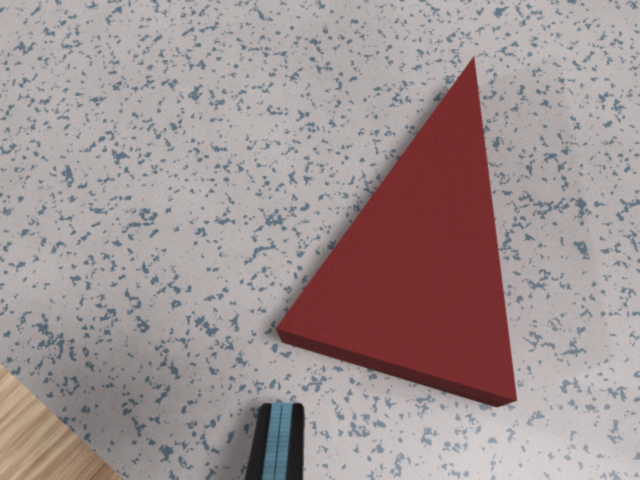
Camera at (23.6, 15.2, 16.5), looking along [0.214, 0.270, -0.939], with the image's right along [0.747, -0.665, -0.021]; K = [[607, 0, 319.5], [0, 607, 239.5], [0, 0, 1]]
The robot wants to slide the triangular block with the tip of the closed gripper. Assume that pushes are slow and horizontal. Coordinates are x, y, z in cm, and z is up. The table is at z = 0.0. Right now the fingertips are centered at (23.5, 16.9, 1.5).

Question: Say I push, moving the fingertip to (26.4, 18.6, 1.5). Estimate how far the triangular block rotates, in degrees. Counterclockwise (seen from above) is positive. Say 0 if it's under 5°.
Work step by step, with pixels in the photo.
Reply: The push goes from (282, 409) to (326, 281).
In the photo, it goes mostly up.
The center of mass is at (419, 259). Projected to the push's height, it's at (421, 253).
The push's line passes left of the center of mass.
Pushing up, left of the center of mass, turns it clockwise.
Answer: -14
